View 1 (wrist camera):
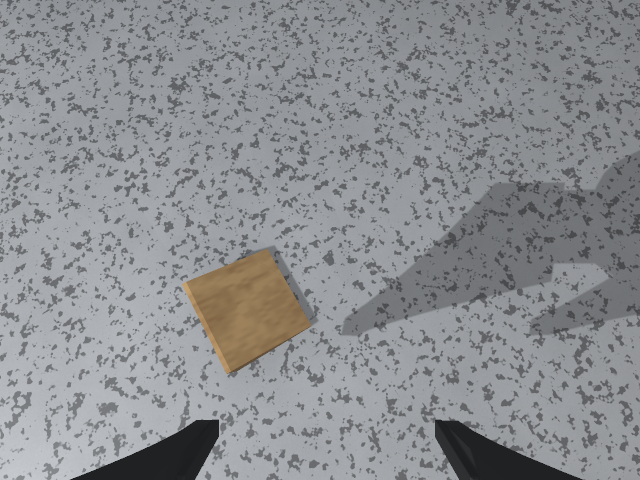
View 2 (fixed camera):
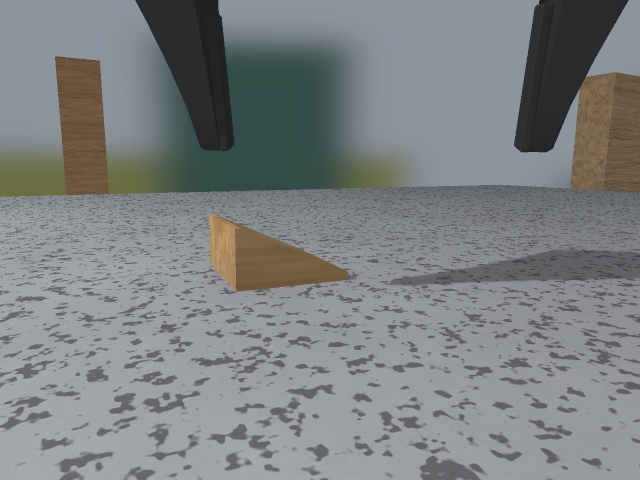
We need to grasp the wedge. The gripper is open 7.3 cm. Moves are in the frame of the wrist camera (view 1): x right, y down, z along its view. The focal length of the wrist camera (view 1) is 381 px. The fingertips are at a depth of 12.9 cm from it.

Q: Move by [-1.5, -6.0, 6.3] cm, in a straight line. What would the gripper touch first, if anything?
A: The wedge

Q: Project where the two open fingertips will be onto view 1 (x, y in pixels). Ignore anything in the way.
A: [222, 247] and [367, 246]
